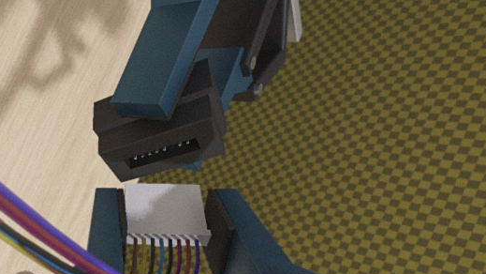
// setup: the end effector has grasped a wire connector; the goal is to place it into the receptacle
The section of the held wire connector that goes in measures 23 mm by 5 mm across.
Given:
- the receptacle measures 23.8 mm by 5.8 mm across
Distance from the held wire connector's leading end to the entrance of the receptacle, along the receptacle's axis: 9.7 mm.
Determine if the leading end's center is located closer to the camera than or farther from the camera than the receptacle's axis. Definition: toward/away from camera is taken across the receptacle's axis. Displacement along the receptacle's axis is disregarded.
farther
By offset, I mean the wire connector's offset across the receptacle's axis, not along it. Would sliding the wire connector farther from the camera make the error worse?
Yes
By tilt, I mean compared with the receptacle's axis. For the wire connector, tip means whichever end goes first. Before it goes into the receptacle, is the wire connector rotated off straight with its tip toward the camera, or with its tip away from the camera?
It's rotated with its tip away from the camera.
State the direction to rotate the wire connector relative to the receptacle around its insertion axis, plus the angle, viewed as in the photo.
counterclockwise, 28°
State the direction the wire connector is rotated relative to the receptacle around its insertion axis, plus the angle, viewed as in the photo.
clockwise, 28°
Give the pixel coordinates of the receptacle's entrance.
(160, 154)
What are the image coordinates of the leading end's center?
(160, 188)
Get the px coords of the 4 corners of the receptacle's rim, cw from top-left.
(123, 159), (195, 137), (200, 149), (130, 169)
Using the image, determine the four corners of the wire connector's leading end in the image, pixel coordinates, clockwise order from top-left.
(125, 182), (199, 184), (195, 194), (124, 192)
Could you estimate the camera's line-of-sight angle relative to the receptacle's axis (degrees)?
51
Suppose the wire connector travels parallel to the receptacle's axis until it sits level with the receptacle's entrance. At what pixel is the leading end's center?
(159, 164)
